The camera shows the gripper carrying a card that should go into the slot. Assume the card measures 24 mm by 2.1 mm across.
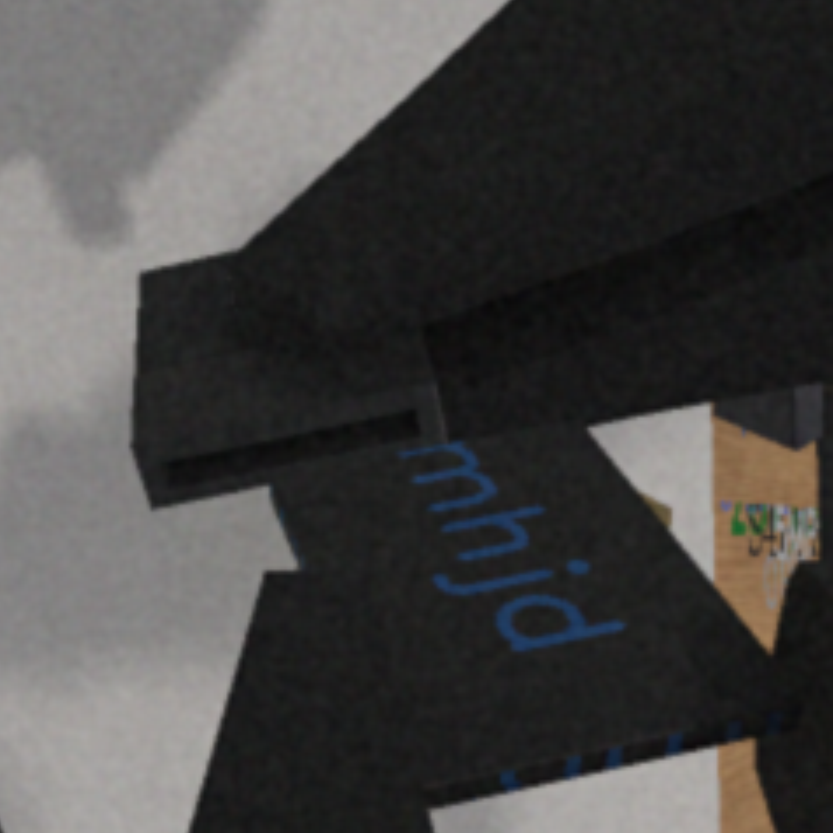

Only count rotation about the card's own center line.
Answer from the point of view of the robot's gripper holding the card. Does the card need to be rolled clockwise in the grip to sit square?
Yes

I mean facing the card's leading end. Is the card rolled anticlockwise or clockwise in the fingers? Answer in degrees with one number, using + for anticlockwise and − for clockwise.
-4.3

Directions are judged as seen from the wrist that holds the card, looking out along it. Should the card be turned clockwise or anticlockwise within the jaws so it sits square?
Clockwise

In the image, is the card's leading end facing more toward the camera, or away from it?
Away

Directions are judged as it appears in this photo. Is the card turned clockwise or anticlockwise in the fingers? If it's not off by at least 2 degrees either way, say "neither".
Anticlockwise
